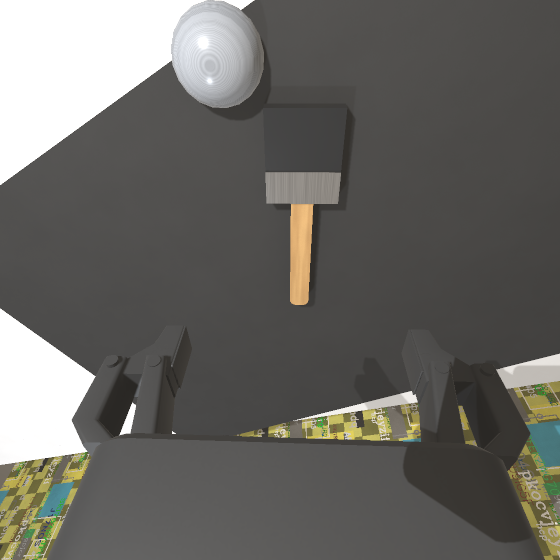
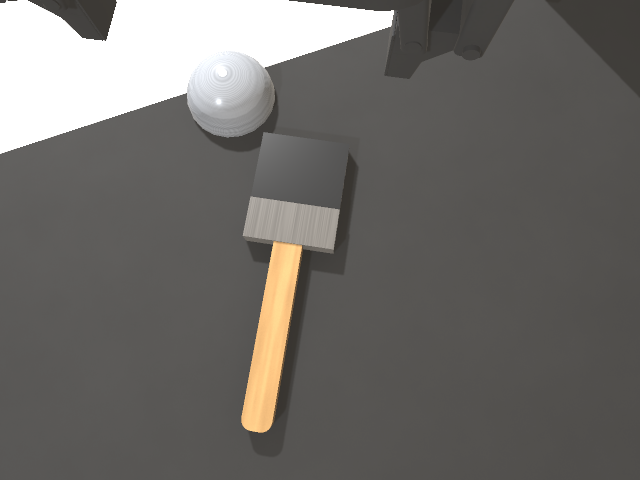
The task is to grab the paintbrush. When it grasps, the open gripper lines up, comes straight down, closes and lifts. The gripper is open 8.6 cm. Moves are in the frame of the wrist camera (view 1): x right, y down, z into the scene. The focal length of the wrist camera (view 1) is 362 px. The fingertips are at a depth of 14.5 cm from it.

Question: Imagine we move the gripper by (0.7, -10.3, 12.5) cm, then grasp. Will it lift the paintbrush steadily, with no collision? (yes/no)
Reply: no

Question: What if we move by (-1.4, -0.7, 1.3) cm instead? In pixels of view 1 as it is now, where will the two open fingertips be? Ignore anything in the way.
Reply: (164, 317) and (360, 320)

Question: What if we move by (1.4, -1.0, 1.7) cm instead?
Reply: (230, 309) and (423, 312)

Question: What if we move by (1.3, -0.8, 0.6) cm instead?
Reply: (223, 315) and (430, 318)

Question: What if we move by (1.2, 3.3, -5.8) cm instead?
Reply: (179, 508) and (541, 523)
